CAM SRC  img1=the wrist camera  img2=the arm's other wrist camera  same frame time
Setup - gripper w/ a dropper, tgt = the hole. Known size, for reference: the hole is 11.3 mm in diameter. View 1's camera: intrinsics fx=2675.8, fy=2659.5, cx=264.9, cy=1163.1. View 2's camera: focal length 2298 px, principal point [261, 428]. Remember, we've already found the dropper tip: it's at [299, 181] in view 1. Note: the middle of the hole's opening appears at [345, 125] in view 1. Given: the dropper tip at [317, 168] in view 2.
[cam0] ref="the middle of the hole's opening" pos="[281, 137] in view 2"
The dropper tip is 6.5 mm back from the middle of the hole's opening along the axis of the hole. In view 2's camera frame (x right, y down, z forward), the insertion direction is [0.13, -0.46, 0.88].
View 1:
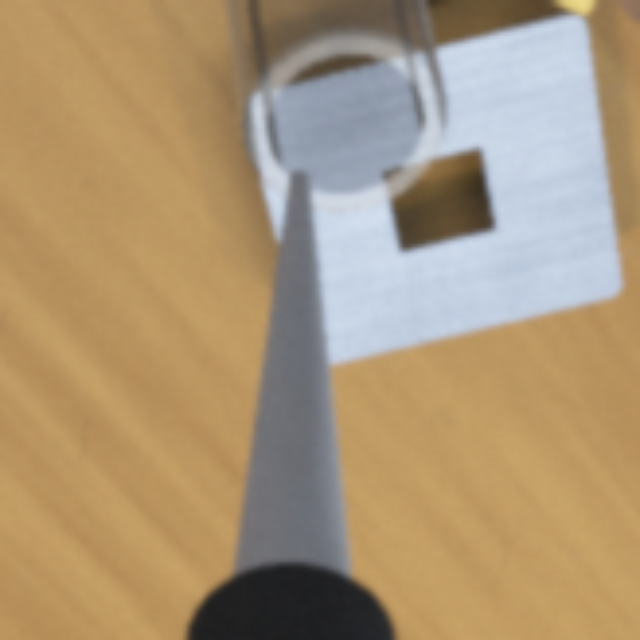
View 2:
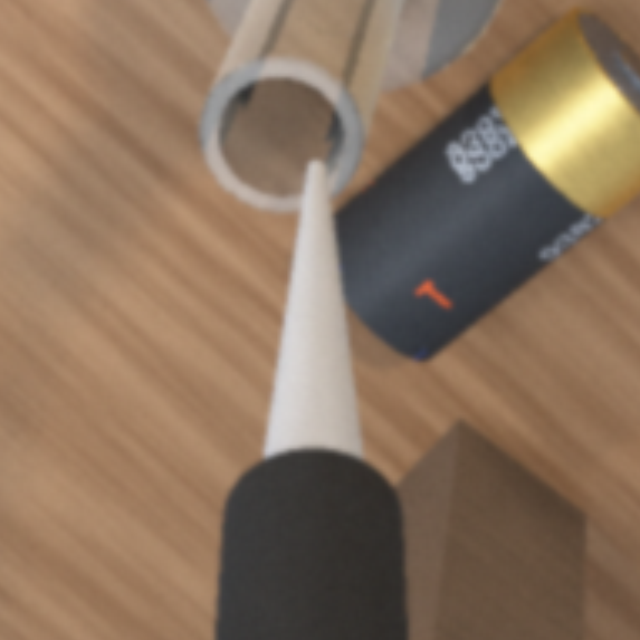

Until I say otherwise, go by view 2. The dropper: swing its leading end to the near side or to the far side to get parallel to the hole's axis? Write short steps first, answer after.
Leading end at [317, 168]
50 mm back along its center line: [313, 507]
If it were straight, that would be at [233, 440]
The difference has a component of 42.0 px to the far side
At about 12.91 px/mm, that's 42.0 / 12.91 = 3.3 mm
Its tail end leans asin(3.3 / 50) = 4° that way, so its leading end points to the near side
Answer: Far side

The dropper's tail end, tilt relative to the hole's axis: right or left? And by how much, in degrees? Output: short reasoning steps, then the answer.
Leading end at [317, 168]
50 mm back along its center line: [313, 507]
If it were straight, that would be at [233, 440]
The difference has a component of 97.2 px right
At about 14.86 px/mm, that's 97.2 / 14.86 = 6.5 mm
Its tail end leans asin(6.5 / 50) = 7° that way, so its leading end points left
Answer: 7° right
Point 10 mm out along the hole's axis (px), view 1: [361, 211]
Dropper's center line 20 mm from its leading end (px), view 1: [296, 340]
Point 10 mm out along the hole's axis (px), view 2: [266, 179]
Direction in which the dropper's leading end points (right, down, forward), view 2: [0.03, -0.55, 0.83]
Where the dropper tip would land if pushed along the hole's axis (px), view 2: [325, 141]
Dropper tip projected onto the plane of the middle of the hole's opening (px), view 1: [290, 125]

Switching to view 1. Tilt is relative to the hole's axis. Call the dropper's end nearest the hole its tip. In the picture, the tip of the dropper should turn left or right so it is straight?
left

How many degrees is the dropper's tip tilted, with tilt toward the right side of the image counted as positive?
5°

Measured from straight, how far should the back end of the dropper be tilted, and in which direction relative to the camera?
7°, away from the camera

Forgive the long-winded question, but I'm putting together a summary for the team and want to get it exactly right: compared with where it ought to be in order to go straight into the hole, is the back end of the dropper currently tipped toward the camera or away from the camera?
Toward
